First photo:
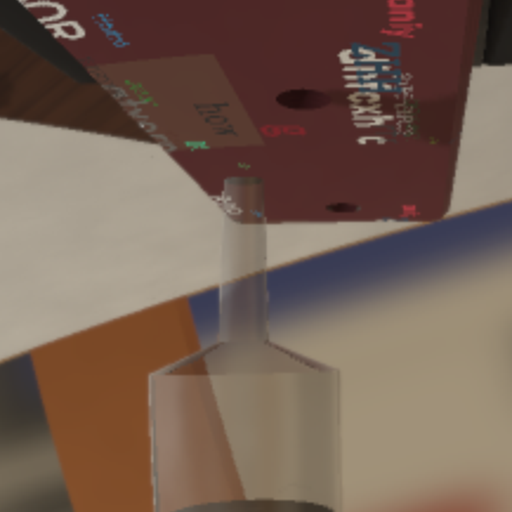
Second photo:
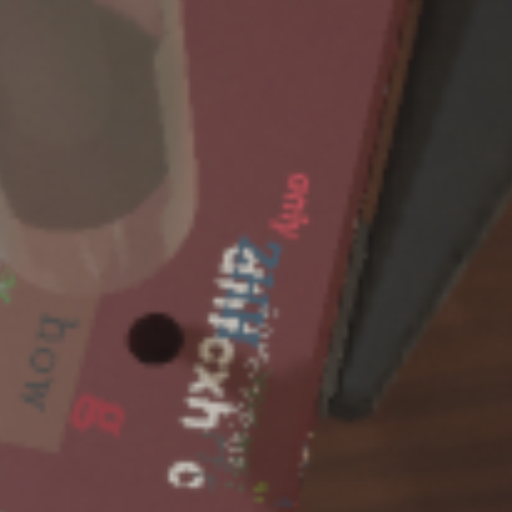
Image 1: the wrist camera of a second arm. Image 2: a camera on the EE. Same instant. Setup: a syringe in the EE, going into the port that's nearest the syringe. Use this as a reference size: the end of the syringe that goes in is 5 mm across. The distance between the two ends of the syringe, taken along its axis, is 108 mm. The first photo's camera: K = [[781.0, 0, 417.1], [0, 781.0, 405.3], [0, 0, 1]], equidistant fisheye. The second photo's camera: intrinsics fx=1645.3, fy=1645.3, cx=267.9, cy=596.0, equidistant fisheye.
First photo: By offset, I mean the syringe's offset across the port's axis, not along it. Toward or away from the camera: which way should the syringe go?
Away from the camera
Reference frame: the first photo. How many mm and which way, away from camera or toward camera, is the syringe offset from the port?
2.6 mm toward the camera.
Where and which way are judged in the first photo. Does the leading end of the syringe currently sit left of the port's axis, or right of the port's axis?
Left
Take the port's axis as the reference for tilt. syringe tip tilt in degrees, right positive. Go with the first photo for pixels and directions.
-2
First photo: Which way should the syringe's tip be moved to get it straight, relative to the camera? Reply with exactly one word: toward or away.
away
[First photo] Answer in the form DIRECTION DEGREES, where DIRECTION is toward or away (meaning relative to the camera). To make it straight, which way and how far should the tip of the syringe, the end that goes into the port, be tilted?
away 4
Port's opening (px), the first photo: (303, 99)
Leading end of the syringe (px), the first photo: (244, 180)
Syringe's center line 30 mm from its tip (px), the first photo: (247, 481)
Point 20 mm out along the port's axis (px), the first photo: (298, 282)
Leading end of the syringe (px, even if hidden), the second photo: (107, 260)
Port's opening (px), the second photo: (155, 339)
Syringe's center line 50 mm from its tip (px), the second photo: (46, 40)
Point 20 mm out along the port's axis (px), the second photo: (143, 266)
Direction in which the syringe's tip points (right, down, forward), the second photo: [-0.01, 0.11, 0.99]
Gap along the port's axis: 10.1 mm
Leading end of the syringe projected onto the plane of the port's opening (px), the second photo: (115, 296)
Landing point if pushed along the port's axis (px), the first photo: (249, 88)
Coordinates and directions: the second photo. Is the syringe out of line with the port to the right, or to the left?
left
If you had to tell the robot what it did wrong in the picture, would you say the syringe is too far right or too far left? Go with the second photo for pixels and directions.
I'd say it's too far left.
